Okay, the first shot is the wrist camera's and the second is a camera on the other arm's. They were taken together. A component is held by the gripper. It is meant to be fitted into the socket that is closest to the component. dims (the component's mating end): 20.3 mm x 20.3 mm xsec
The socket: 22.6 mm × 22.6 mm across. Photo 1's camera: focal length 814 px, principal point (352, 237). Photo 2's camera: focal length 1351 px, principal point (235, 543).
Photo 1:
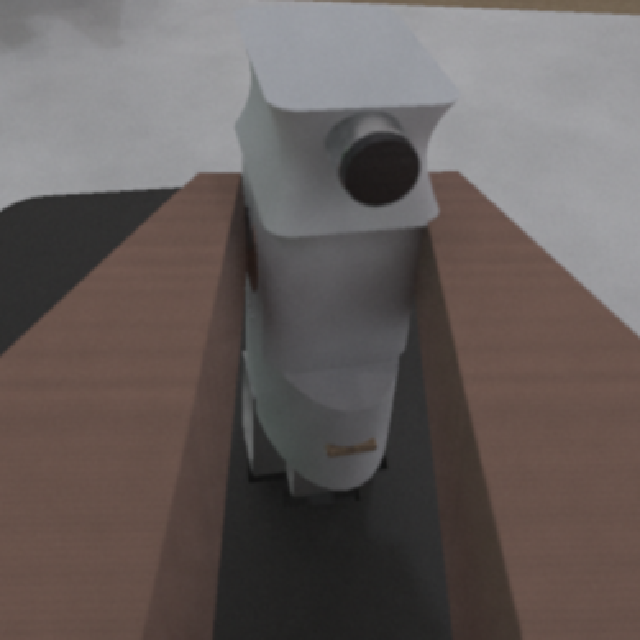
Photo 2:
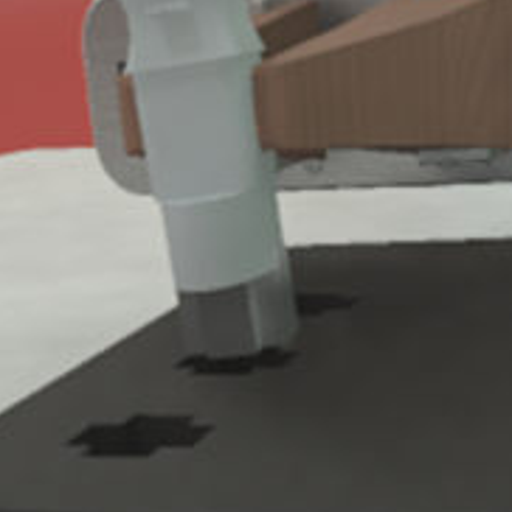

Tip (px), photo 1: (309, 443)
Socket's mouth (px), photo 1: (315, 446)
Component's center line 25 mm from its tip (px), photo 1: (318, 329)
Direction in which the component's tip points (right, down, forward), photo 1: [-0.08, 0.81, 0.58]
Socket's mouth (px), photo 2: (236, 359)
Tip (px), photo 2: (243, 344)
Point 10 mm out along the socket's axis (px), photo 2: (232, 308)
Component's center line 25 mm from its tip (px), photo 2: (222, 214)
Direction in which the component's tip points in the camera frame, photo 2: [0.16, 0.93, 0.34]
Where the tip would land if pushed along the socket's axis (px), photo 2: (244, 357)
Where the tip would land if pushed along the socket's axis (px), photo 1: (309, 454)
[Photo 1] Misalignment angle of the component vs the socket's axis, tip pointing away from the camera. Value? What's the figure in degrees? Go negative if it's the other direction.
0
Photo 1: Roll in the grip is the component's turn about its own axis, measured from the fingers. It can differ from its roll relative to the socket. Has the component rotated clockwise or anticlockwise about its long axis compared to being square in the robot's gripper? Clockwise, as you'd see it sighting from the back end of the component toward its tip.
Anticlockwise
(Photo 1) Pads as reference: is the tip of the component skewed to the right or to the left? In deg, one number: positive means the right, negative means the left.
-4
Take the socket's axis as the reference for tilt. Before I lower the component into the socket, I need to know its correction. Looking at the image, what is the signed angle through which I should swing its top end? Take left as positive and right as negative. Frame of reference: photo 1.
4°
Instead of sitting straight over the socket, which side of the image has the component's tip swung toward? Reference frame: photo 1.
Left
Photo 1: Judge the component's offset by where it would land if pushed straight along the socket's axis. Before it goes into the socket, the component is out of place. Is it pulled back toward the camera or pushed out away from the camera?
Pulled back
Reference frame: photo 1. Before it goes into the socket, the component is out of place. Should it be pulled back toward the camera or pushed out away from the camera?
Pushed out
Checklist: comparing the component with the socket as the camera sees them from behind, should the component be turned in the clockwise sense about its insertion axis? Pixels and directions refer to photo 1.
Yes
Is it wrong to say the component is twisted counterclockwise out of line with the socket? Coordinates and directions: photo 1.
No
